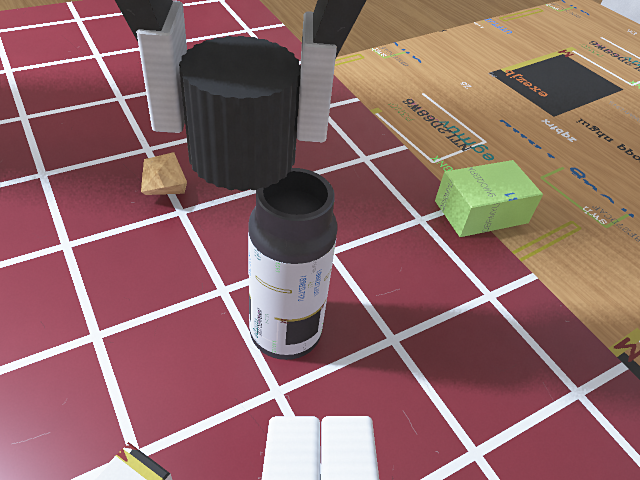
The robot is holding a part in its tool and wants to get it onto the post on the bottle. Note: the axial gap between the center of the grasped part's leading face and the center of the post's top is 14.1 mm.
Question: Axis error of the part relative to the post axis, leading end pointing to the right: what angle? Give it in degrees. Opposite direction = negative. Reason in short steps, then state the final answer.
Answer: Leading end at (242, 155)
30 mm back along its center line: (241, 68)
If it were straight, that would be at (241, 68)
The difference has a component of 0.0 px to the left
At about 3.7 px/mm, that's 0.0 / 3.7 = 0.0 mm
Its back end leans asin(0.0 / 30) = 0° that way
Answer: 0
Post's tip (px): (295, 192)
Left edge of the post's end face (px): (257, 190)
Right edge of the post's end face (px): (333, 193)
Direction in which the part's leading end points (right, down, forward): [-0.09, 0.68, 0.72]
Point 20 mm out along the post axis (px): (299, 143)
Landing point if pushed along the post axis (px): (243, 189)
